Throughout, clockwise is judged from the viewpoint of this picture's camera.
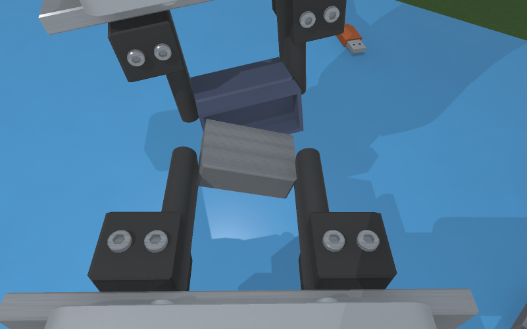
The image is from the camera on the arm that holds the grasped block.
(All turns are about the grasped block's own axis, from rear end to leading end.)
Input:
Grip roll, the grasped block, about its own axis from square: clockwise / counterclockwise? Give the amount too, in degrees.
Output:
clockwise, 14°
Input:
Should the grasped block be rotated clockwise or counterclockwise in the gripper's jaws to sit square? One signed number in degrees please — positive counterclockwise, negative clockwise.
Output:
14
